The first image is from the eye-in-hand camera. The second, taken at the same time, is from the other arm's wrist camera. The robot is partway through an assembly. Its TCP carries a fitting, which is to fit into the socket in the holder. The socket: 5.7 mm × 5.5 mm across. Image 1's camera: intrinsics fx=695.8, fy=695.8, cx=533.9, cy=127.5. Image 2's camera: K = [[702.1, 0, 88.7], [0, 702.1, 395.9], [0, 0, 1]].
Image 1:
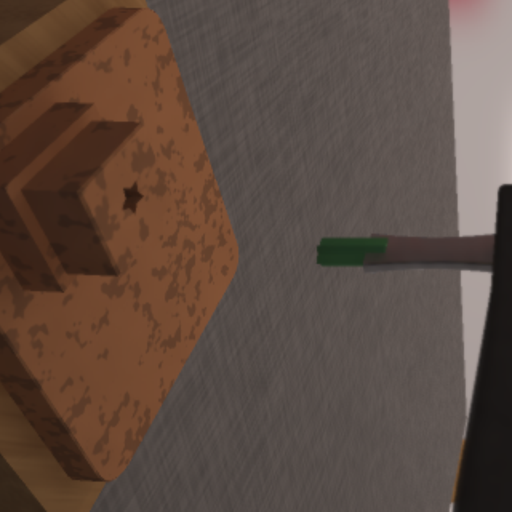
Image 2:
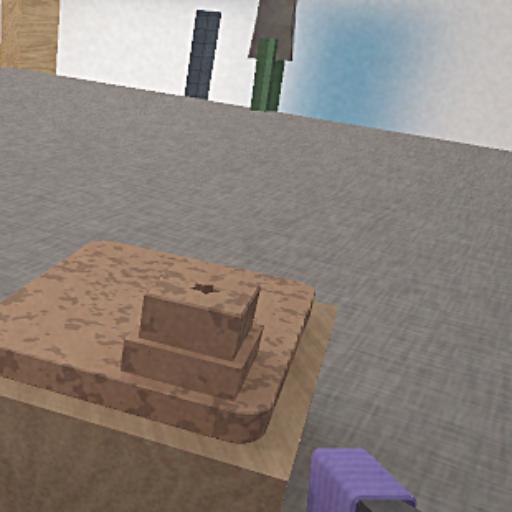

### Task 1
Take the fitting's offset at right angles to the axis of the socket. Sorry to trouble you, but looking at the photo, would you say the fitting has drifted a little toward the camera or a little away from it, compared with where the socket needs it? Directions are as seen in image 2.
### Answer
away
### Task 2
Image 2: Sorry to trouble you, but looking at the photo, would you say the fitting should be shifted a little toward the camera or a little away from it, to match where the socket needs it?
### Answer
toward
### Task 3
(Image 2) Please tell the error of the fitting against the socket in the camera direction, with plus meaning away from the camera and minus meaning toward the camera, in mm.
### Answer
+6.8 mm
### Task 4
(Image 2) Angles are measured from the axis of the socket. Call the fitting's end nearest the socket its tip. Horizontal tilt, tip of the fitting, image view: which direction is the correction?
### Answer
Left
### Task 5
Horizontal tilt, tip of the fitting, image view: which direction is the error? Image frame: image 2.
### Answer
Right
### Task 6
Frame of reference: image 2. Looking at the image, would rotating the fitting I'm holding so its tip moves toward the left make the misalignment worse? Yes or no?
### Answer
No
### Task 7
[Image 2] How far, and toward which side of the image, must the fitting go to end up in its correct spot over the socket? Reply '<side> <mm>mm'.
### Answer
left 4.1mm
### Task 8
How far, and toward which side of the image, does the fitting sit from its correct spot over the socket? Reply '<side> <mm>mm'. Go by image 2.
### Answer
right 4.1mm
